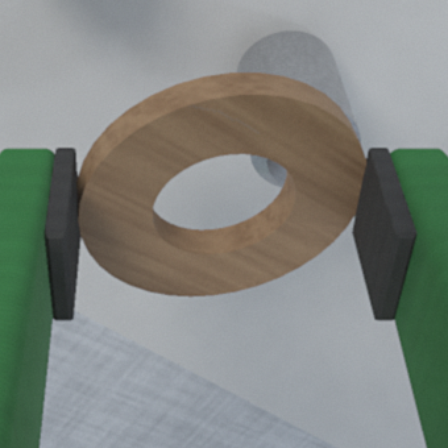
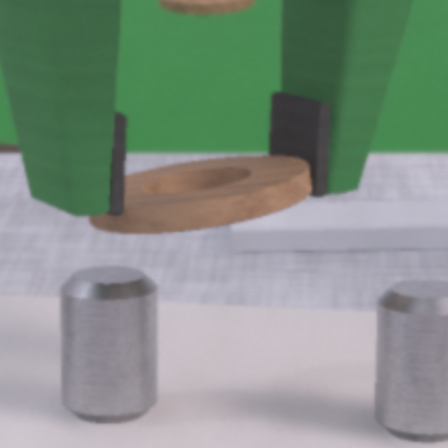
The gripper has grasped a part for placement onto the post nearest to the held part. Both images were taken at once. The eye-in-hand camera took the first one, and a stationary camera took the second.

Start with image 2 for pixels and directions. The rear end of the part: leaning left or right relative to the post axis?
Left
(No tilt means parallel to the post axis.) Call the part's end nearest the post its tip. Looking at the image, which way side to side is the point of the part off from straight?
Right
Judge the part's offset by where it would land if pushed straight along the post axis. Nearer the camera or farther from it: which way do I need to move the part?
Nearer the camera.
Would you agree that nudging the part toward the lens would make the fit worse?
No
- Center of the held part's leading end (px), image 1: (217, 182)
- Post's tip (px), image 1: (307, 158)
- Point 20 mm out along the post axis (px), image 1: (336, 269)
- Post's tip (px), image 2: (108, 274)
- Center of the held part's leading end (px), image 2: (200, 205)
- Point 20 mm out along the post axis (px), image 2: (107, 145)
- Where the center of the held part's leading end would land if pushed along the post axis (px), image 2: (200, 270)
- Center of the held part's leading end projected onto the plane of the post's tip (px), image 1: (210, 130)
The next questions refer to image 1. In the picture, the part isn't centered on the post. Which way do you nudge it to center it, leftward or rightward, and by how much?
Rightward, 11.7 mm
